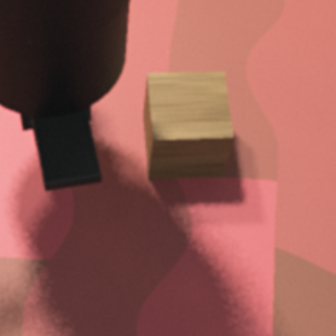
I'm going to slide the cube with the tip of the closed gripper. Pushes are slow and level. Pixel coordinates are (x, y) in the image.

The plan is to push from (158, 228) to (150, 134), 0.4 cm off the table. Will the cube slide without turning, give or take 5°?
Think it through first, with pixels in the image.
In the image, it goes mostly up.
The center of mass is at (185, 125). Projected to the push's height, it's at (183, 140).
The push's line passes left of the center of mass.
Pushing up, left of the center of mass, turns it clockwise.
Answer: No
